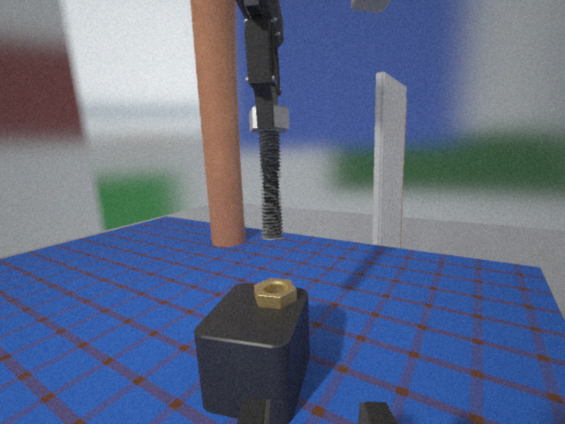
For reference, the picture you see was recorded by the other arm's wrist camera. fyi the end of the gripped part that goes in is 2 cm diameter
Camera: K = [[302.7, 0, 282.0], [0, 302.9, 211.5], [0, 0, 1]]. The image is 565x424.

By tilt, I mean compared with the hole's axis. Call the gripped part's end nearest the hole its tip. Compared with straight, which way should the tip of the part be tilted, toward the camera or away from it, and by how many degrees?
Away from the camera, 8°
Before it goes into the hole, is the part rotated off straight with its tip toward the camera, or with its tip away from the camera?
It's rotated with its tip toward the camera.
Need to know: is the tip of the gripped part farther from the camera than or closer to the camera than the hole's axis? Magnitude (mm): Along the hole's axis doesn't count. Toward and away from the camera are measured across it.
farther, 3.2 mm
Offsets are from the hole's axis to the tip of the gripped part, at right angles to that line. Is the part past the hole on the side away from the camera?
Yes
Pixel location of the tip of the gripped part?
(272, 238)
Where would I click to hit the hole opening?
(274, 286)
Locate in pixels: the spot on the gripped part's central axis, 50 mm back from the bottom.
(270, 182)
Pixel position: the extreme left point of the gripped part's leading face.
(262, 238)
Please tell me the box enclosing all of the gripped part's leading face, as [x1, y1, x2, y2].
[262, 236, 282, 240]
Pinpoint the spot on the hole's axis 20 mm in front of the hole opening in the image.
(273, 266)
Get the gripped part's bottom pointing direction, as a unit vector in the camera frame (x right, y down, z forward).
[0.03, 1.00, 0.09]
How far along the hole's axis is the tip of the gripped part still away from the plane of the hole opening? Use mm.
45.6 mm
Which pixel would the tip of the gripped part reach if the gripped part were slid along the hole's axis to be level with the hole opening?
(275, 285)
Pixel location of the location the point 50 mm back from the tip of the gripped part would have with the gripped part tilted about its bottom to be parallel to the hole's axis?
(269, 182)
